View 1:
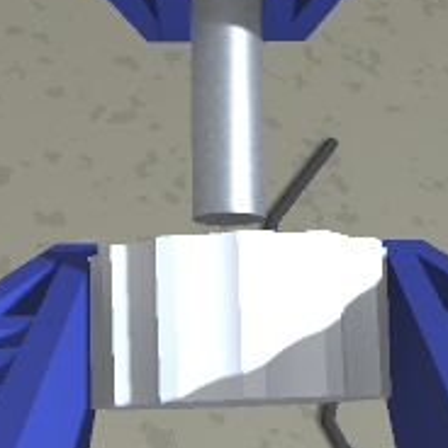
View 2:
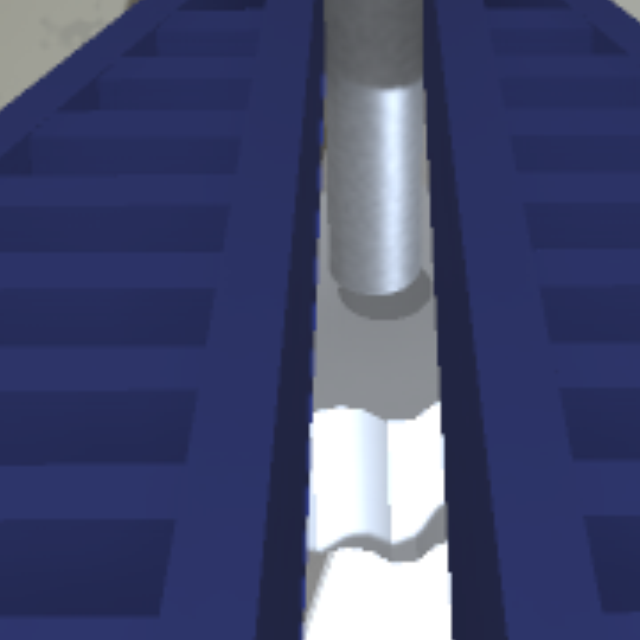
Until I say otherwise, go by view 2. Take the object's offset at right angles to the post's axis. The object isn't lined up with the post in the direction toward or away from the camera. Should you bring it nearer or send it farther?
Nearer
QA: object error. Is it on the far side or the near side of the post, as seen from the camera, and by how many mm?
Far side, 1.1 mm
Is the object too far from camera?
Yes
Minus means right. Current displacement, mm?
-0.8 mm
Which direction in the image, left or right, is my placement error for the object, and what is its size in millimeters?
Right, 0.8 mm
